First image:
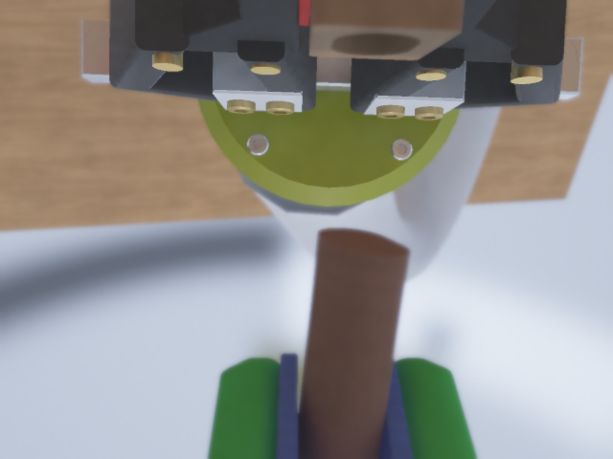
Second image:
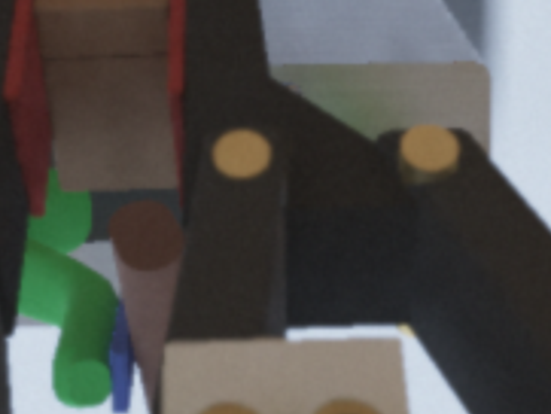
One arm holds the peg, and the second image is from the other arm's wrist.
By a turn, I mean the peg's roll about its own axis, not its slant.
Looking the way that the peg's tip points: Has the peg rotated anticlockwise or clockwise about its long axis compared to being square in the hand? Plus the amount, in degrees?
Clockwise, 22°
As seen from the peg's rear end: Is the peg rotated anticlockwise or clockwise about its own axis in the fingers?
Clockwise
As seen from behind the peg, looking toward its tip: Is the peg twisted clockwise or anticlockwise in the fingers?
Clockwise
